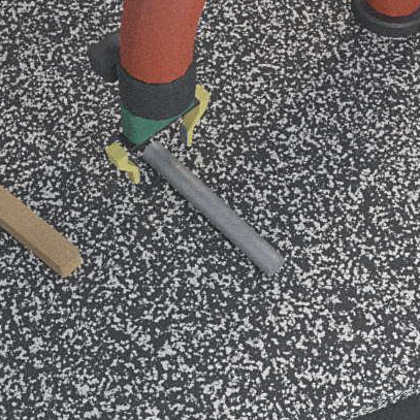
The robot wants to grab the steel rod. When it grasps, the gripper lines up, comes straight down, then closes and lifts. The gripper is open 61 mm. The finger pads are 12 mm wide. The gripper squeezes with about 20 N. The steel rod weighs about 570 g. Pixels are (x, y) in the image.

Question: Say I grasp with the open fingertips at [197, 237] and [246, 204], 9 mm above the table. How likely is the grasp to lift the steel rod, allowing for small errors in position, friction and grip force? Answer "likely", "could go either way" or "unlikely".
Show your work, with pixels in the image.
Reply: Way in: clear.
The fingers overlap it by 14 mm from their tips.
Width at the pads: 23 mm
Once gripped, the pads press on it head-on.
Weight: about 570 g
Center of mass: [211, 206], 17 mm horizontally from the middle of where it's gripped
The pads can hold that.
Answer: likely
